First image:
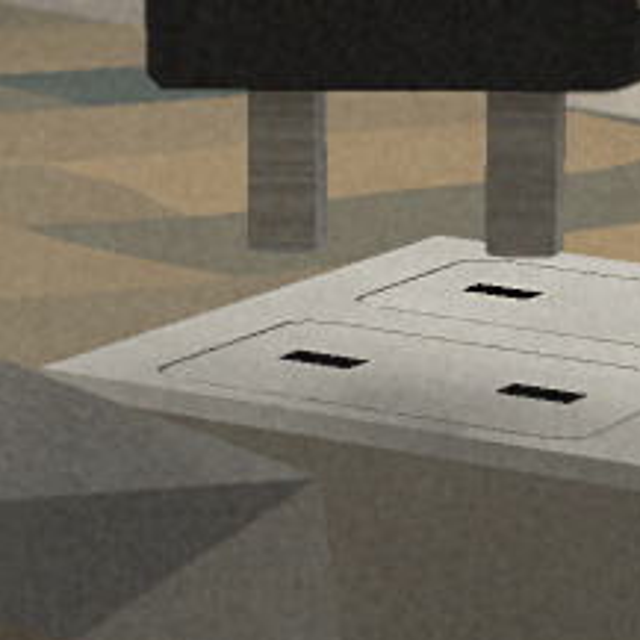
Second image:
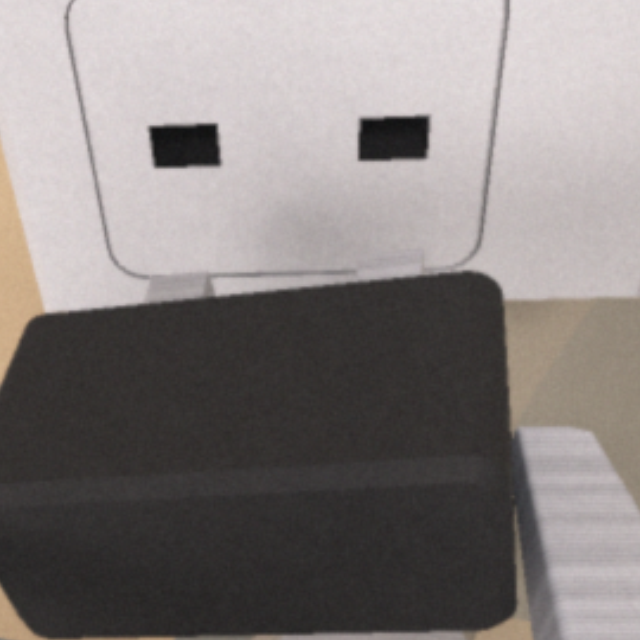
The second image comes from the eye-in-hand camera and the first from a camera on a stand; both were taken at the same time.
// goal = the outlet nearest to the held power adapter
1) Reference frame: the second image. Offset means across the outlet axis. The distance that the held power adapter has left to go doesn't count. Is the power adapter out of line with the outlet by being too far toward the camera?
No
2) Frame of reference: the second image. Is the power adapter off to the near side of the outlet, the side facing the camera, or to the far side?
far
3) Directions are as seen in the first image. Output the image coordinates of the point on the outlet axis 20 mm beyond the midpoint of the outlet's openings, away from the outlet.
(448, 161)
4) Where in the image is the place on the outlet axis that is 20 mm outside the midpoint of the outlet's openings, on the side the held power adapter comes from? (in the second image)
(285, 258)
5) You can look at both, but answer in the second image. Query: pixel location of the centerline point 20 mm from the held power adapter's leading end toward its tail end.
(262, 406)
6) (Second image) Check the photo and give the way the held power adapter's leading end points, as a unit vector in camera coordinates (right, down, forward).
[0.13, -0.75, 0.65]
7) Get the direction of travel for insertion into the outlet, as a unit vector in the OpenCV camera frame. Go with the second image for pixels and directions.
[0.04, -0.77, 0.64]
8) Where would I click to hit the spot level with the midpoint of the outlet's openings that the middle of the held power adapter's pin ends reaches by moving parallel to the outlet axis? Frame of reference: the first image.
(394, 389)
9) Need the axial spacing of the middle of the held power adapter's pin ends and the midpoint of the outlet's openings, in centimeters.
1.25
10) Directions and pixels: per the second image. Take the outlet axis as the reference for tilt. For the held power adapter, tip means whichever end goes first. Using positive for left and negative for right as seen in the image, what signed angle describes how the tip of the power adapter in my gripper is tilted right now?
-5.5°
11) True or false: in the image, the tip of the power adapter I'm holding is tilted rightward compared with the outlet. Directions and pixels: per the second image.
True
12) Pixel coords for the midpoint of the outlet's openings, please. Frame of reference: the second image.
(288, 142)
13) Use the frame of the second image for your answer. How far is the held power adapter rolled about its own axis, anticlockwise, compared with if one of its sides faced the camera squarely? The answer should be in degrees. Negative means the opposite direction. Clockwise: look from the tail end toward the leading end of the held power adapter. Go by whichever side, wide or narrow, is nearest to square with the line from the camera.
19.7
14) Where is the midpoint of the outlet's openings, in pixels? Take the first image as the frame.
(430, 376)
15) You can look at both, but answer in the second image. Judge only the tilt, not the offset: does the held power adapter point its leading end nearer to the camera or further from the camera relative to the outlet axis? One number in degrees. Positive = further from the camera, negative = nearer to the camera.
1.3
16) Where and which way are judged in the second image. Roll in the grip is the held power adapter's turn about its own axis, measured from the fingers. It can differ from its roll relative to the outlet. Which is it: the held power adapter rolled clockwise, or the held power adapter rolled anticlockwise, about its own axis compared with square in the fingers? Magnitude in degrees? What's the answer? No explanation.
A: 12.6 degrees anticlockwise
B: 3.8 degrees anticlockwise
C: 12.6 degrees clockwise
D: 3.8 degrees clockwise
A
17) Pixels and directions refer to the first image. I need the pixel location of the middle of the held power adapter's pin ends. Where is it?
(405, 253)
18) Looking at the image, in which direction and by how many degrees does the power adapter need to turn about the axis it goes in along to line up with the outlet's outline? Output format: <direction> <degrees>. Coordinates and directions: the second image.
clockwise 9.2
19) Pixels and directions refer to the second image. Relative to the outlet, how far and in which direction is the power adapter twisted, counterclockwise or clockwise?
It's twisted 9.2° counterclockwise.
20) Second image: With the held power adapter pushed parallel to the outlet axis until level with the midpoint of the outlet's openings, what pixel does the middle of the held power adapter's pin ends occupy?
(288, 205)
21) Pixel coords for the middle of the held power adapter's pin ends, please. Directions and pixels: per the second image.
(286, 275)
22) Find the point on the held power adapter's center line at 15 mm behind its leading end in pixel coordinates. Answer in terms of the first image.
(405, 85)
